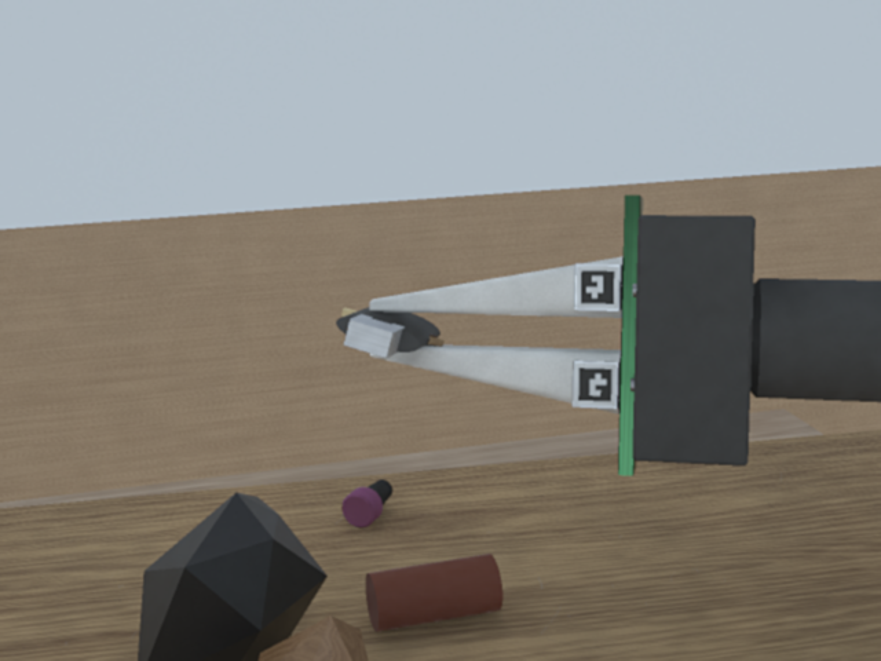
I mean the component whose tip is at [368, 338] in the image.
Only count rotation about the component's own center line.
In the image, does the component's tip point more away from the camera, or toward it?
toward
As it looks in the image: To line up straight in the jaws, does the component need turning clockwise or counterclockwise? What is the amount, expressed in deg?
15° counterclockwise
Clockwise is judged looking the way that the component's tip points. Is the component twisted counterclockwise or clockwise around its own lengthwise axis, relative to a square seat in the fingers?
counterclockwise
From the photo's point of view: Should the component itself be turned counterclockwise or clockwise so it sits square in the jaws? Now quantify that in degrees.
15° counterclockwise
